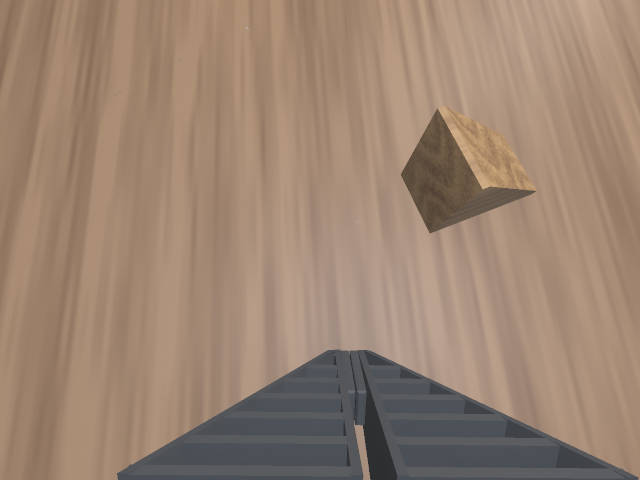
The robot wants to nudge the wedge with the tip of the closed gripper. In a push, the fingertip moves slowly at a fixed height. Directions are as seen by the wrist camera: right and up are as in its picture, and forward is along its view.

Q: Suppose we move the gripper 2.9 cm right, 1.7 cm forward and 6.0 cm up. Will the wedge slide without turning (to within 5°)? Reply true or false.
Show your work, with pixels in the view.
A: The push goes from (348, 364) to (428, 168).
In the view, it goes mostly up.
The center of mass is at (467, 173). Projected to the push's height, it's at (461, 179).
The push's line passes left of the center of mass.
Pushing up, left of the center of mass, turns it clockwise.
Answer: false
